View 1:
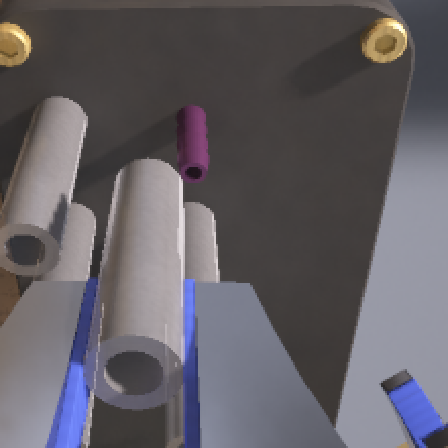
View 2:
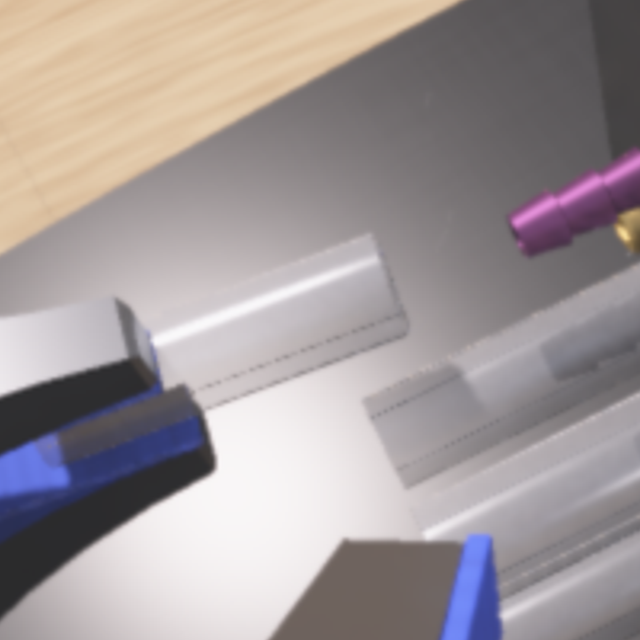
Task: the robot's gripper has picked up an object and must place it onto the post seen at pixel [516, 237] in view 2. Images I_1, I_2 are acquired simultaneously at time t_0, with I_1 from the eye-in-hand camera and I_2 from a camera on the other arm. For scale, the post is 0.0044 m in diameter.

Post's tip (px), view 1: (193,173)
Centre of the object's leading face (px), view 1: (149,187)
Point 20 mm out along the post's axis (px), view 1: (198,282)
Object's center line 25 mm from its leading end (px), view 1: (136,337)
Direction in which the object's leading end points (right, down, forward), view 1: [0.04, -0.47, 0.88]
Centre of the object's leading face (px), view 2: (393,283)
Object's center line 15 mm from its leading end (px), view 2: (206,353)
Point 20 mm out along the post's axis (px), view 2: (260,360)
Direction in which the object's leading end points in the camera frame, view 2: [0.93, -0.35, 0.15]
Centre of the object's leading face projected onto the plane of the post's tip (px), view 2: (501,231)
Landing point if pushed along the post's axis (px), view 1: (151,145)
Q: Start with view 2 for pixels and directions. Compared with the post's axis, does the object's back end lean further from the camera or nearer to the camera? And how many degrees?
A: Further, 4 deg
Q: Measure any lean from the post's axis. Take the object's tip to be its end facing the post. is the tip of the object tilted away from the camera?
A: no
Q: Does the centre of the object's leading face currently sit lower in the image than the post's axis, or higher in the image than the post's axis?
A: Higher
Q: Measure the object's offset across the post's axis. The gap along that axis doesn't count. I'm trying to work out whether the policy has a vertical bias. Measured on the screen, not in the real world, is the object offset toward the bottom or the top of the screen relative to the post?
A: Top
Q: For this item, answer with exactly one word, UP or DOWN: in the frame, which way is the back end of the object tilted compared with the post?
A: UP
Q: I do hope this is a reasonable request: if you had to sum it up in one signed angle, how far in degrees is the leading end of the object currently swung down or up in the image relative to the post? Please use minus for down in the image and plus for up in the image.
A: -5°
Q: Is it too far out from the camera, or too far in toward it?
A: Too far out from the camera, 7.0 mm.
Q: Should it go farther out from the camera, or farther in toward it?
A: Farther in toward the camera, 7.0 mm.
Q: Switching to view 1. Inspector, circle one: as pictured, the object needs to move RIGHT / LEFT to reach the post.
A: Right
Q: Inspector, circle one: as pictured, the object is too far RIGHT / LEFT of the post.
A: Left
